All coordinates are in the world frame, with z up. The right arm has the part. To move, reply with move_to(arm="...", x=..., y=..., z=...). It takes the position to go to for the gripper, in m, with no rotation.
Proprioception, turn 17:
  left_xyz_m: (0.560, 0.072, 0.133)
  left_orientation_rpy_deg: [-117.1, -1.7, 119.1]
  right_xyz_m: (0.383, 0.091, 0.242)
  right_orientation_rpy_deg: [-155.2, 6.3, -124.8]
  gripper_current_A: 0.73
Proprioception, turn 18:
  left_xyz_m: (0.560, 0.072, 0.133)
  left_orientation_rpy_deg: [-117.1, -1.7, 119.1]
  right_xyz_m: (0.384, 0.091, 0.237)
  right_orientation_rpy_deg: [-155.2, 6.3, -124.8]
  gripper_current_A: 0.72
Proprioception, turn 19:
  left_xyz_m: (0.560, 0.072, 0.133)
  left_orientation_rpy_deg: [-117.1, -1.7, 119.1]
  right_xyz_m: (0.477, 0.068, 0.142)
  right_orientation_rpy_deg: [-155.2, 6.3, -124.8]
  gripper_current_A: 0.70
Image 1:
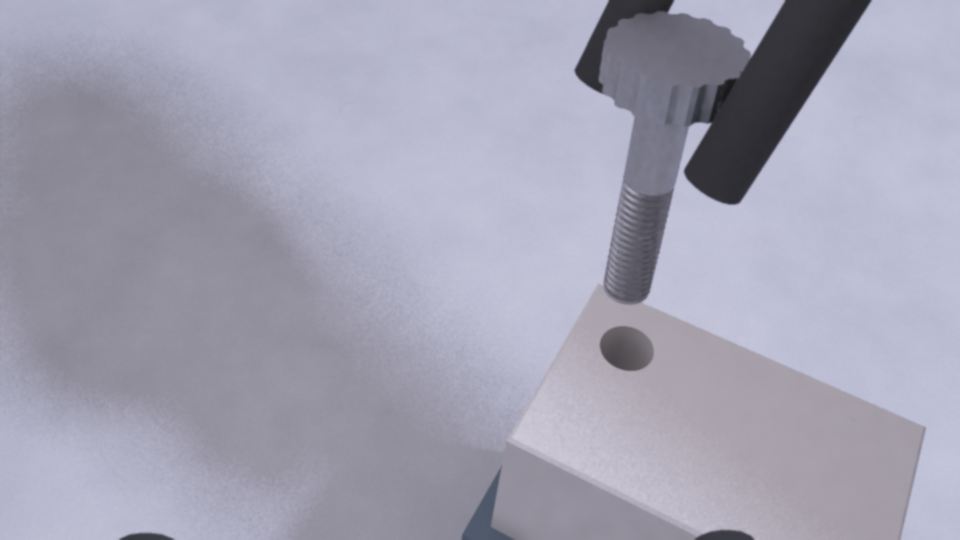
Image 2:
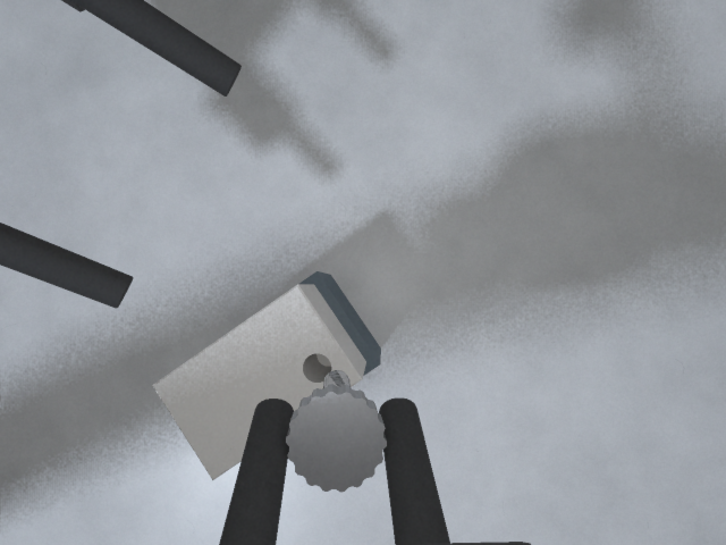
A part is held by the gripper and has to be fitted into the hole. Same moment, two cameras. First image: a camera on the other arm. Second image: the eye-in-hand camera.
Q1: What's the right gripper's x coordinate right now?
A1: 0.477
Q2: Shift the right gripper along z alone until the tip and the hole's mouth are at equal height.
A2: move_to(arm="right", x=0.477, y=0.068, z=0.134)
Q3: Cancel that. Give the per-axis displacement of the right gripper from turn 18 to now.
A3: (0.093, -0.023, -0.095)
